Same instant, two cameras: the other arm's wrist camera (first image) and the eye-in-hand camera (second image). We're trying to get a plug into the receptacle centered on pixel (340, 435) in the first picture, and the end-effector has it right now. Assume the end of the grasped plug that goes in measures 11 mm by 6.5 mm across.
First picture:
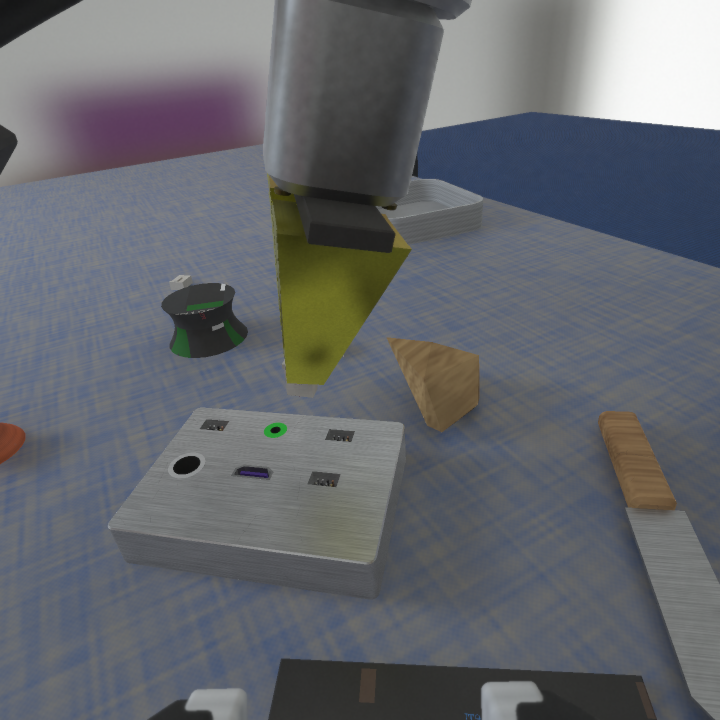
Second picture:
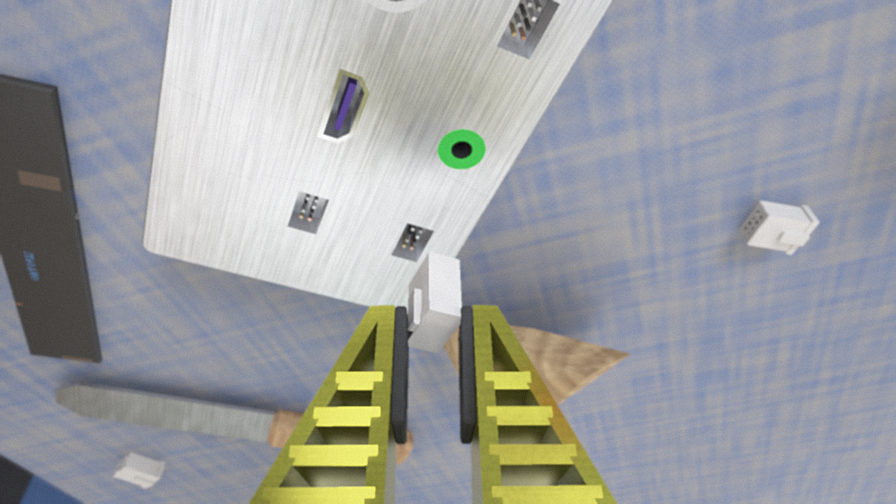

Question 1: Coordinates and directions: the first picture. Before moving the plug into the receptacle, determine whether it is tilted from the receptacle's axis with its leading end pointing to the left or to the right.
left
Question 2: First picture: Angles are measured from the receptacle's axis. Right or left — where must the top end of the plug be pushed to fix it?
It must be pushed to the left.
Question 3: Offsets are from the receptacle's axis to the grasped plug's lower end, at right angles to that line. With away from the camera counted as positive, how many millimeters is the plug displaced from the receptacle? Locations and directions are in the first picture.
4 mm
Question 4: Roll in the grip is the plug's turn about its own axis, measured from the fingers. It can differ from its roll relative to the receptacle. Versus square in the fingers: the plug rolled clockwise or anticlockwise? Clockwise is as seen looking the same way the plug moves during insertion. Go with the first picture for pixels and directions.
clockwise
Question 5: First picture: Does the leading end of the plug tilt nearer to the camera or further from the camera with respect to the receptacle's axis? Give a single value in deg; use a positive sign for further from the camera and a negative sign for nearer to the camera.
1
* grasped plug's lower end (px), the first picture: [302, 392]
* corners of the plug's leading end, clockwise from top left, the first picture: [292, 386], [317, 389], [313, 398], [287, 395]
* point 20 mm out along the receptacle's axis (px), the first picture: [335, 397]
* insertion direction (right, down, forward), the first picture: [0.08, 0.84, 0.53]
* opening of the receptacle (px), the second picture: [412, 243]
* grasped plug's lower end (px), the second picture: [433, 271]
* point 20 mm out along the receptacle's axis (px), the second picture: [411, 305]
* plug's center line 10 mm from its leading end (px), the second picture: [433, 310]
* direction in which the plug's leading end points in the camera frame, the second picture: [-0.02, -0.74, 0.68]
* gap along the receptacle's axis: 22 mm
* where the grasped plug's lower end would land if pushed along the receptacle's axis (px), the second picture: [431, 202]
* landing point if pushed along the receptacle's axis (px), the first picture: [309, 433]
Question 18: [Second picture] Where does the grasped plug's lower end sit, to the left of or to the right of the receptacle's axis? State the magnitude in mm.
right, 5 mm
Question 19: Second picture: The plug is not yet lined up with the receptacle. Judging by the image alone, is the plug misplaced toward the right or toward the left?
Toward the right
